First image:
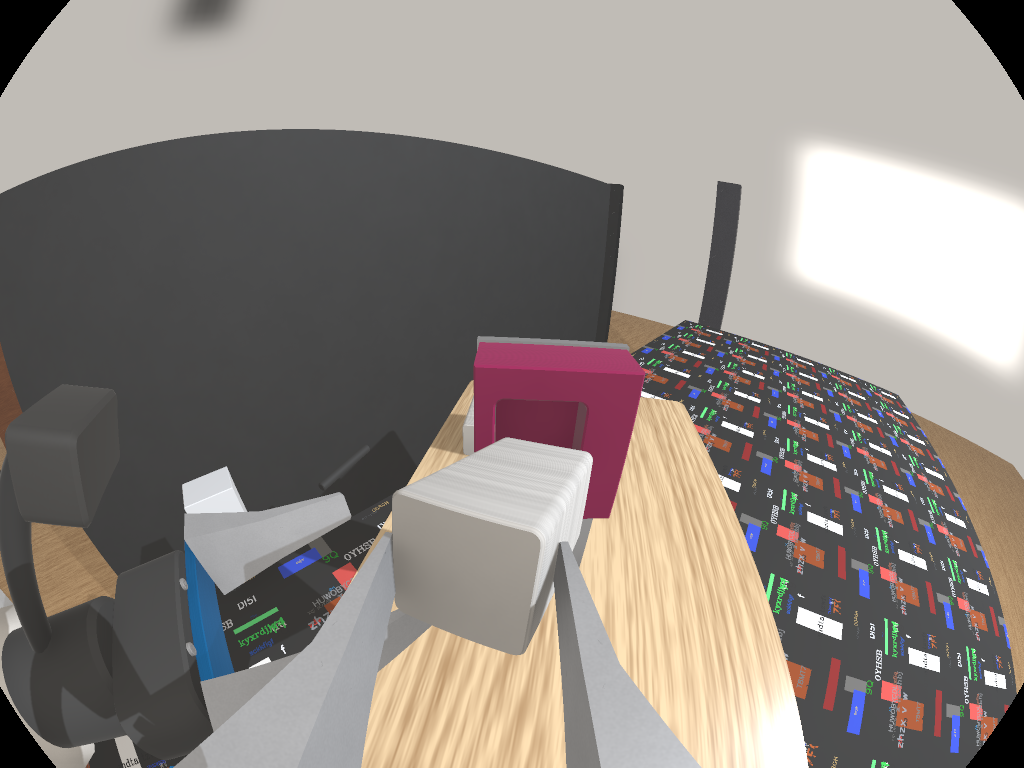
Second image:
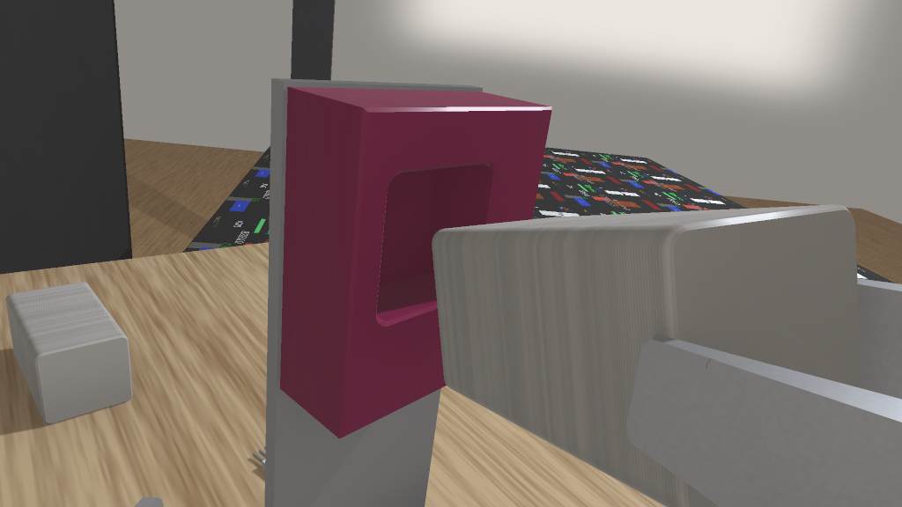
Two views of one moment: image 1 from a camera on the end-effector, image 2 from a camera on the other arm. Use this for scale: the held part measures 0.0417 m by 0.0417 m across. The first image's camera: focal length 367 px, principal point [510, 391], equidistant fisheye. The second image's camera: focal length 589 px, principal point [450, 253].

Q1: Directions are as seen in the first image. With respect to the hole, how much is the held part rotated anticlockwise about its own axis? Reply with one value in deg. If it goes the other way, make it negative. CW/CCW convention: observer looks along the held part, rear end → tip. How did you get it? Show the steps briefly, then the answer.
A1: Across its tip, its midline runs from [498, 479] to [584, 498]
Matched to the hole, that would run from [498, 479] to [584, 498]
So it's rolled about 0°
Answer: 0

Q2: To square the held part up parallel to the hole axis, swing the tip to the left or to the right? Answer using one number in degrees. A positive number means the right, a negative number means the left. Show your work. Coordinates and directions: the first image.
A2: Tip at [540, 489]
50 mm back along its center line: [497, 536]
If it were straight, that would be at [548, 583]
The difference has a component of 44.7 px to the left
At about 3.04 px/mm, that's 44.7 / 3.04 = 14.7 mm
Its rear end leans asin(14.7 / 50) = 17° that way, so its tip points to the right
Answer: -17

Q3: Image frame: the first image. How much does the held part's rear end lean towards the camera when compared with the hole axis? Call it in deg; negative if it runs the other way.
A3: 25

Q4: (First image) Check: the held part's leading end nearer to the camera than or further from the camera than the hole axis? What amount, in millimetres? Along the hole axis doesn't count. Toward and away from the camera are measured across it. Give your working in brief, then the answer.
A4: The first image: tip at [540, 489], hole at [538, 441]
The second image: tip at [506, 299], hole at [440, 241]
Let g be the gap along the axis, d the offset away from the first image's camera, and s the offset to the right in the first image
s ≈ -1.4 mm
In the first image it looks 21.4 mm out along the axis: 0.56 g + 0.83 d + 0.01 s = 21.4
In the second image it looks 7.2 mm across the axis (down is positive): 0.82 d - 0.57 s = 7.2
Solving: g = 26.7 mm, d = 7.8 mm
Answer: 7.8 mm further
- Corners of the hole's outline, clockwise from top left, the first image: [495, 400], [588, 403], [576, 475], [493, 473]
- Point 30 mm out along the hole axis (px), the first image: [542, 480]
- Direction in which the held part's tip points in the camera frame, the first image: [0.34, -0.07, 0.94]
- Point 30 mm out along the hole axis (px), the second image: [522, 277]
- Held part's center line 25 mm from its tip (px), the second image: [563, 310]
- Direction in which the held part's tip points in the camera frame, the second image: [-0.43, -0.03, 0.90]
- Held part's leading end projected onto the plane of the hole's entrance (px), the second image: [436, 266]
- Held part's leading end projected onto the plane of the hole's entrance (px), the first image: [537, 454]
